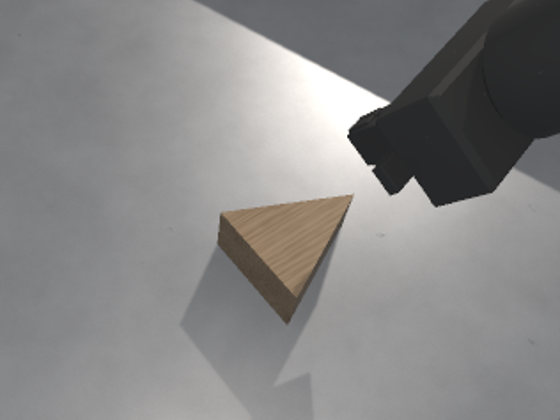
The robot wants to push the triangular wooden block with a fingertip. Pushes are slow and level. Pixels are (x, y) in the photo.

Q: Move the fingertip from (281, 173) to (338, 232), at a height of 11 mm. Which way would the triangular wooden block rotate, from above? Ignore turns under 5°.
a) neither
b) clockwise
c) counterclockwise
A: b
